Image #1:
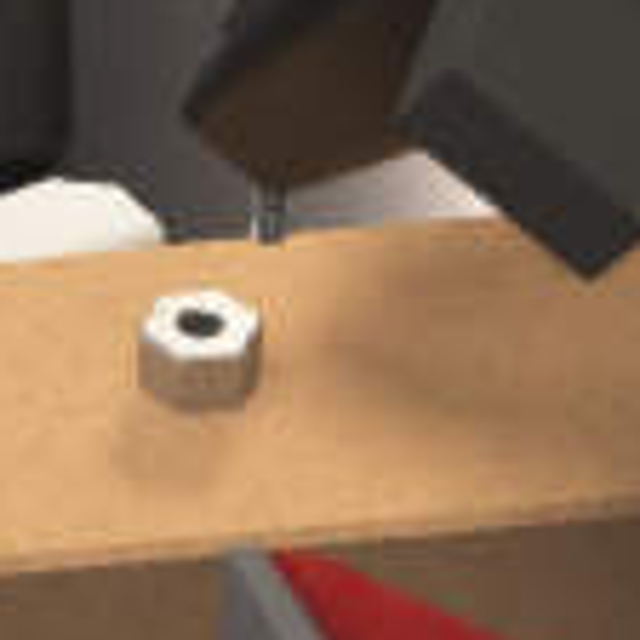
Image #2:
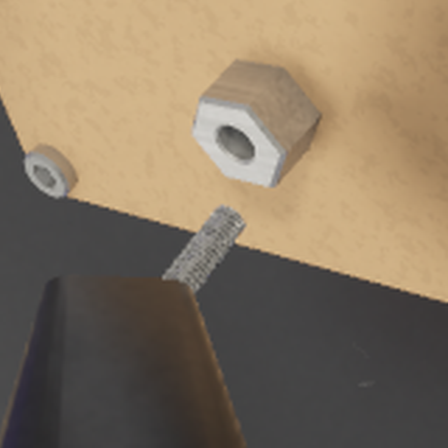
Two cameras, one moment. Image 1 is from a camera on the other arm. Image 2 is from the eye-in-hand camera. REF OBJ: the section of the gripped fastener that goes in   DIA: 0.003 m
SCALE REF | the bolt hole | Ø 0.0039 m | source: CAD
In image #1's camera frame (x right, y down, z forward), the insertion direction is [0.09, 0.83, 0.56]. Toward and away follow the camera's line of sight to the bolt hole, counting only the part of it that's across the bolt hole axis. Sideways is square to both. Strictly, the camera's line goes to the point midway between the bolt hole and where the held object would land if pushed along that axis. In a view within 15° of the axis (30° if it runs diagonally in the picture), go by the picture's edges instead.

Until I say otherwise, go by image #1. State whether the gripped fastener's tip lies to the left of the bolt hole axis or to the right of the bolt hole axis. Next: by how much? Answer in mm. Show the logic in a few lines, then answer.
Leading end at (269, 234), bolt hole at (200, 322)
Gap along the axis ≈ 8.3 mm
Pushed straight in, it lands at (266, 315)
Its miss has a component of 66.1 px to the right
Scale that way ≈ 12.17 px/mm
Offset = 66.1 / 12.17 = 5.4 mm
=> right, 5.4 mm
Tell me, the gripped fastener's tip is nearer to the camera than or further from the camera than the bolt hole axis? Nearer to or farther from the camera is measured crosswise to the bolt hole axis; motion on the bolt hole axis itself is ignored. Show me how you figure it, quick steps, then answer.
Image #1: leading end at (269, 234), bolt hole at (200, 322)
Image #2: leading end at (231, 216), bolt hole at (235, 144)
Let g be the gap along the axis, d the offset away from image #1's camera, and s the offset to the right in image #1
s ≈ 5.4 mm
In image #1 it looks 7.4 mm out along the axis: 0.8 g + 0.6 d - 0.01 s = 7.4
In image #2 it looks 4.5 mm out along the axis: 0.82 g - 0.48 d - 0.31 s = 4.5
Solving: g = 8.3 mm, d = 1.3 mm
=> further
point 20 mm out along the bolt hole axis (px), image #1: (205, 123)
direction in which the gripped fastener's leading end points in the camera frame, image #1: [0.10, 0.76, 0.64]
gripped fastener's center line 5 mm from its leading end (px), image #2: (198, 260)
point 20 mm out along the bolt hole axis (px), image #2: (95, 294)
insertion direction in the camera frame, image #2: [0.60, -0.61, 0.52]
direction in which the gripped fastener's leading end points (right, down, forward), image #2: [0.57, -0.69, 0.45]
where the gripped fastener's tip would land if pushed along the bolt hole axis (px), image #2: (286, 155)
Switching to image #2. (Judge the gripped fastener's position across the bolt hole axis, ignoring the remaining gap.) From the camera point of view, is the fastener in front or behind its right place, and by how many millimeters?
In front, 4.0 mm
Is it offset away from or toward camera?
Toward
